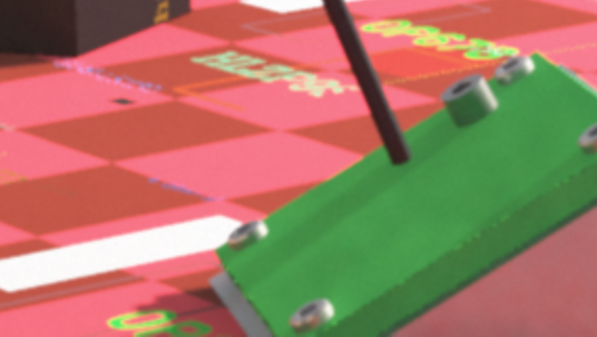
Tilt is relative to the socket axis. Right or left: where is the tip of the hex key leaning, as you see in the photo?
left
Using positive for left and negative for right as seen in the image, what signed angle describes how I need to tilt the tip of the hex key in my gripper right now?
-6°
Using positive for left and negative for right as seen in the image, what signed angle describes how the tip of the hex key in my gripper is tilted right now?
6°
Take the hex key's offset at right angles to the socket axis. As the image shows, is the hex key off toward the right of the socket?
No
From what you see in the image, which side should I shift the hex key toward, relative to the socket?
The right
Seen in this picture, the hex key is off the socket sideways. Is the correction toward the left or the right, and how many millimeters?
Toward the right, 13 mm
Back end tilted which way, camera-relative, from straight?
Toward the camera.
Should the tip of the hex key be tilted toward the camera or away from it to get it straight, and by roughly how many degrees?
Toward the camera, 4°
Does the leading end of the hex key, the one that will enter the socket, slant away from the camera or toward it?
away
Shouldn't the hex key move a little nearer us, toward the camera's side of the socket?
No
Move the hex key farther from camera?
Yes
